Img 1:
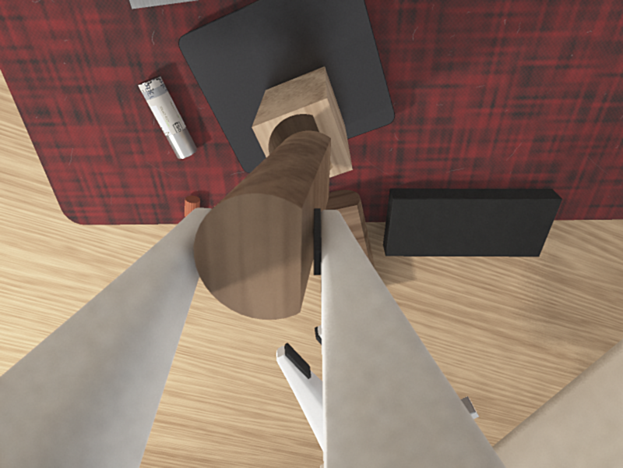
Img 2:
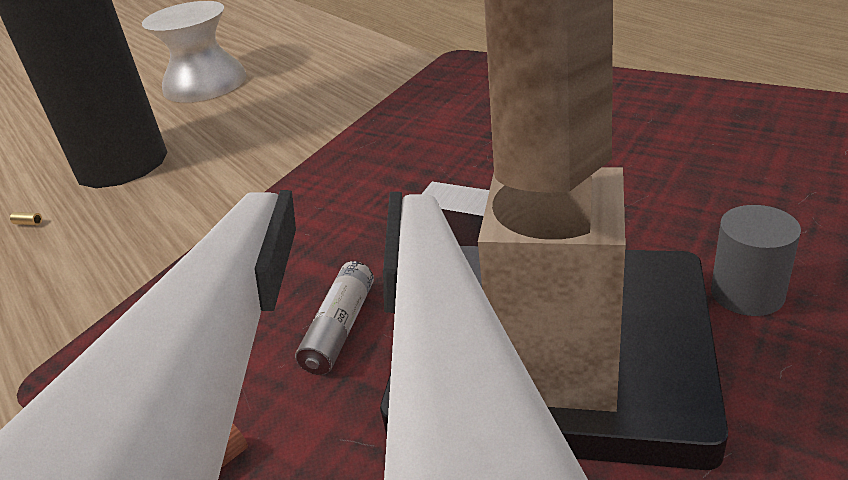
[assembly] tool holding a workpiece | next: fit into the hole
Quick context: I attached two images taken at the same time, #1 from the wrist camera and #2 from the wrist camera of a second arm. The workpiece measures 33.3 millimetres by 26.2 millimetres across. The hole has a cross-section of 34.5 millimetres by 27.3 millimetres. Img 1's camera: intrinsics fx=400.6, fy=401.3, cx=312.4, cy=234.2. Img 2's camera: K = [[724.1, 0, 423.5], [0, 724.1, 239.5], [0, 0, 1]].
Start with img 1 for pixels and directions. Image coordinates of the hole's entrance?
[303, 149]
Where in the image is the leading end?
[309, 167]
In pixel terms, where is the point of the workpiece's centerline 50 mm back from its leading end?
[292, 199]
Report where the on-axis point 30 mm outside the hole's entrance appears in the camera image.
[302, 176]
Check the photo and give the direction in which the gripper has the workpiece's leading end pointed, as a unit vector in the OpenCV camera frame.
[0.11, -0.38, 0.92]
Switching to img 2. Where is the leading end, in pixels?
[557, 170]
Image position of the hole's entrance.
[554, 202]
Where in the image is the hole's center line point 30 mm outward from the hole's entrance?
[552, 104]
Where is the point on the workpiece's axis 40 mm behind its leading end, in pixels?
[554, 13]
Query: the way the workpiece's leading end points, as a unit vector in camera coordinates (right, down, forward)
[0.09, 0.92, 0.39]
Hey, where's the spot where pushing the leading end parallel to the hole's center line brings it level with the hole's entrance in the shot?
[558, 211]
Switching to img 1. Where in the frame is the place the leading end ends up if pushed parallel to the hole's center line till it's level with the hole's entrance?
[309, 155]
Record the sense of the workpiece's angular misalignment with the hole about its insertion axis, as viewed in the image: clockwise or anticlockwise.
clockwise
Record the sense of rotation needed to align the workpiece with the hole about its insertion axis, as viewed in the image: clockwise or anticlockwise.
anticlockwise
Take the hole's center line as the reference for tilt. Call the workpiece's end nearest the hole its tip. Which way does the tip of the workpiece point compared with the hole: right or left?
Right
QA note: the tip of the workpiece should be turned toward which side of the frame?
Left
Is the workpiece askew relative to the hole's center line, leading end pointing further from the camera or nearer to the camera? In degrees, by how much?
Further, 12°
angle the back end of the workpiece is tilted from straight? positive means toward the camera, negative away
+12°
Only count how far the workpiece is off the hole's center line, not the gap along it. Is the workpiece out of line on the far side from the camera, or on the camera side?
On the far side from the camera, 3.4 mm.
